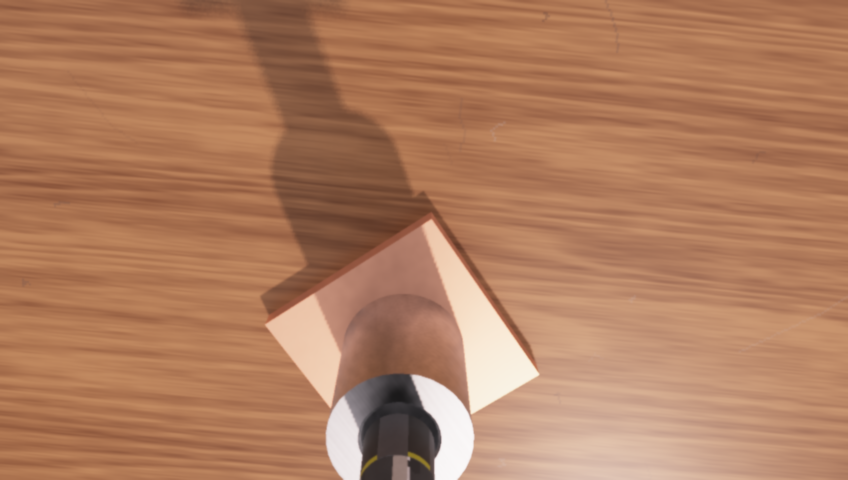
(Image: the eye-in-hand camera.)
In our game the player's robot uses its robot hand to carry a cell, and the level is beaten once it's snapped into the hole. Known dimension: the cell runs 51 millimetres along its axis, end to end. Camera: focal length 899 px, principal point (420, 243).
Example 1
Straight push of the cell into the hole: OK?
Yes. It's lined up and straight, so push it straight in.
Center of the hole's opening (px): (399, 439)
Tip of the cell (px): (398, 443)
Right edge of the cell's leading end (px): (434, 445)
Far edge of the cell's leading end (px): (397, 474)
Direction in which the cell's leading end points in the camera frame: [0.00, -0.33, 0.95]
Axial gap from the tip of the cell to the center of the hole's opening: 2.5 mm
